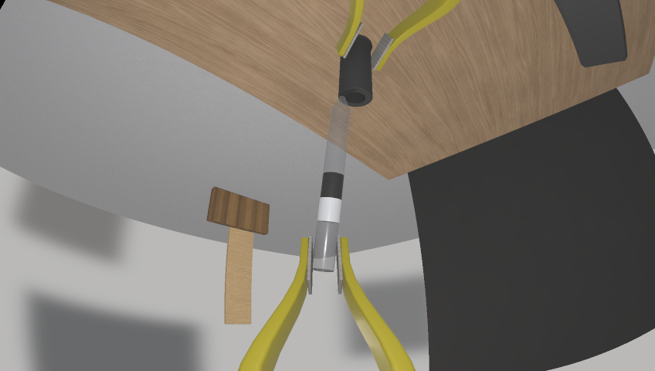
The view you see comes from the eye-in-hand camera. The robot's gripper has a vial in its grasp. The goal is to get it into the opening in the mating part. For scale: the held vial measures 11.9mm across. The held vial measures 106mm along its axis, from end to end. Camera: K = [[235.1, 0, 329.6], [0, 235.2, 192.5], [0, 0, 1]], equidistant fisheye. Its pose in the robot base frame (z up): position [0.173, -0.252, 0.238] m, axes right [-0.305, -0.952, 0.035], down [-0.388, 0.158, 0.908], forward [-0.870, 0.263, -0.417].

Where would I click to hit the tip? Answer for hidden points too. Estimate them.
(342, 96)

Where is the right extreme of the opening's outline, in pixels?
(365, 98)

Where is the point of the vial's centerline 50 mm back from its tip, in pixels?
(334, 169)

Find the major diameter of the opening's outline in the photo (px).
20 px

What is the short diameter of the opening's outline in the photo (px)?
11 px

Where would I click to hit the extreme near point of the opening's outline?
(355, 92)

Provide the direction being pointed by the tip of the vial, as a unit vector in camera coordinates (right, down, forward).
[0.11, -0.97, 0.19]

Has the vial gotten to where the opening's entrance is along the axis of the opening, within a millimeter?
Yes

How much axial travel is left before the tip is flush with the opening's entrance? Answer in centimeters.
0.02 cm

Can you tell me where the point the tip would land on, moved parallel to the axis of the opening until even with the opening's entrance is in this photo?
(342, 96)

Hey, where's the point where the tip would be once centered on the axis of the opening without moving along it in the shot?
(355, 98)

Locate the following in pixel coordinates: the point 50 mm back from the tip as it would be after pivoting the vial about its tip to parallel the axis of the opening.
(338, 170)

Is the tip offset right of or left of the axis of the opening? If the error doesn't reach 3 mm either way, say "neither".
Left

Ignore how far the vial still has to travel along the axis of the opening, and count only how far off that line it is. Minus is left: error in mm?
-8.6 mm

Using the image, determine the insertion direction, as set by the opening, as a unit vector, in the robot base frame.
[0.19, -0.16, -0.97]

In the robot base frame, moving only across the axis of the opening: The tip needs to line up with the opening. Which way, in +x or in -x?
-x

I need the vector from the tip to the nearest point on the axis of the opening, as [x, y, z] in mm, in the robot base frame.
[-3.4, -8.0, 0.6]

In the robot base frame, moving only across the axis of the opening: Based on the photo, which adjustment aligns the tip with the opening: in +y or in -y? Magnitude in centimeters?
-y, 0.80 cm

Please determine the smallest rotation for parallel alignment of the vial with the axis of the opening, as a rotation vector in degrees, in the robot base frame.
[3, -1, 1]

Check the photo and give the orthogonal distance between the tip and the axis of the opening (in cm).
0.87 cm
